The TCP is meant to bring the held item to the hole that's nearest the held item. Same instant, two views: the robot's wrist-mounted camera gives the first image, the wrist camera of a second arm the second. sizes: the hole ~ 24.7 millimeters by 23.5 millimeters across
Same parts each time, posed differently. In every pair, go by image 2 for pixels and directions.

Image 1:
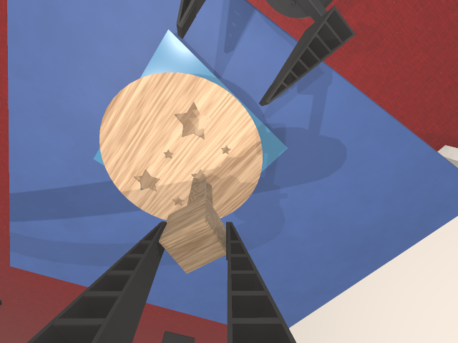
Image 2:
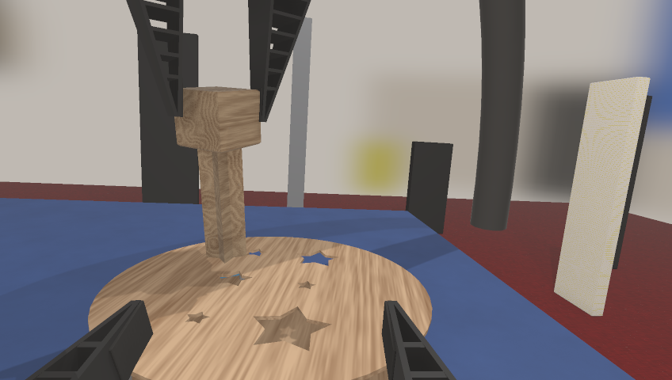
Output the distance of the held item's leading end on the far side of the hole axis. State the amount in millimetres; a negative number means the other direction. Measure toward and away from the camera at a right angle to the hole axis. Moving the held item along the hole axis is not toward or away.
-1.9
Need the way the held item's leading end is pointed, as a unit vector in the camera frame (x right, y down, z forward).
[-0.04, 0.95, 0.32]

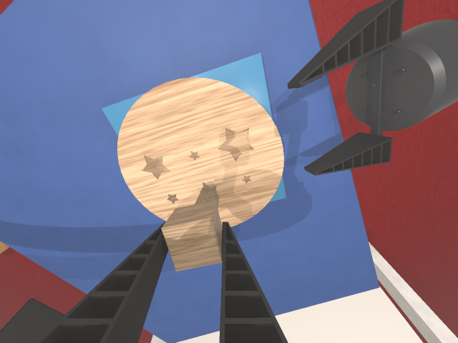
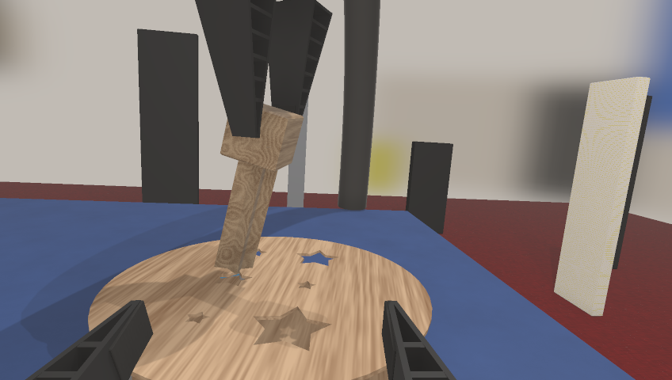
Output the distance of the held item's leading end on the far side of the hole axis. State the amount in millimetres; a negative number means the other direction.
-3.6
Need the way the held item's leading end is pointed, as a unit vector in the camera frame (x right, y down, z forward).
[-0.28, 0.93, 0.25]

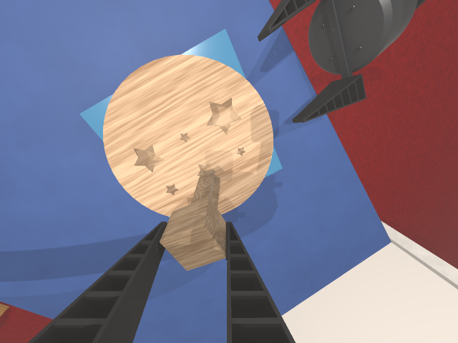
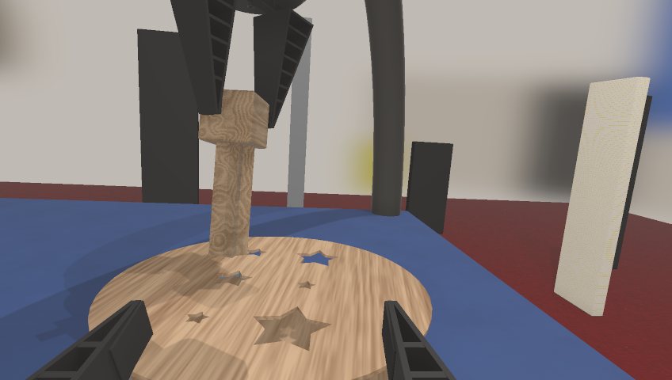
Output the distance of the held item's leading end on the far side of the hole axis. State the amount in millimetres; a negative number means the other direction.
-1.1
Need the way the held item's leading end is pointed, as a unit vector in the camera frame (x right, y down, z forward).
[-0.07, 1.00, 0.00]
